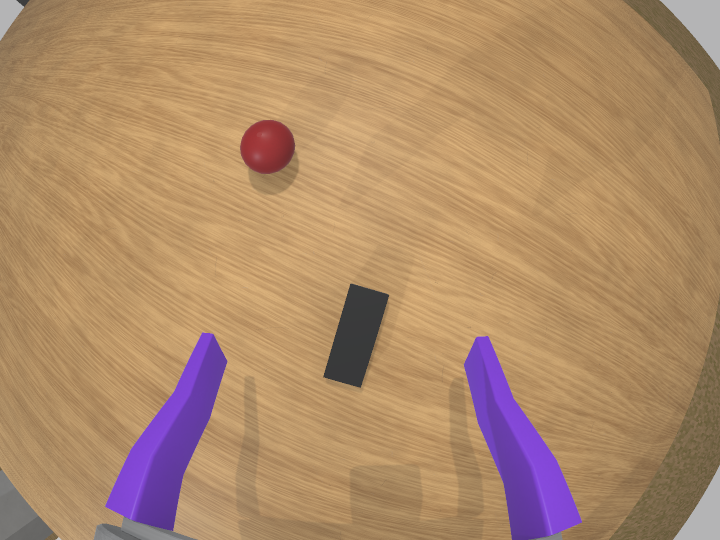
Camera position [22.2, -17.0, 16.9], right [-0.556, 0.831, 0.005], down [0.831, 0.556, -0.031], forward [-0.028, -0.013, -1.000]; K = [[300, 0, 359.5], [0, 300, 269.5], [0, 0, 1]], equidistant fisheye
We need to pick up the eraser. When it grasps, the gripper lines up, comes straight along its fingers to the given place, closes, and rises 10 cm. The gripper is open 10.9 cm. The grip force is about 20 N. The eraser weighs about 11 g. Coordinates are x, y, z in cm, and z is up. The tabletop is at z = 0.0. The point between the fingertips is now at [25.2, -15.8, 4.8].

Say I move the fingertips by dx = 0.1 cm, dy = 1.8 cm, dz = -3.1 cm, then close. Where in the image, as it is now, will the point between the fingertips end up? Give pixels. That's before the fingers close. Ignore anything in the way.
[373, 360]

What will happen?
It's held firmly, and lifts cleanly.
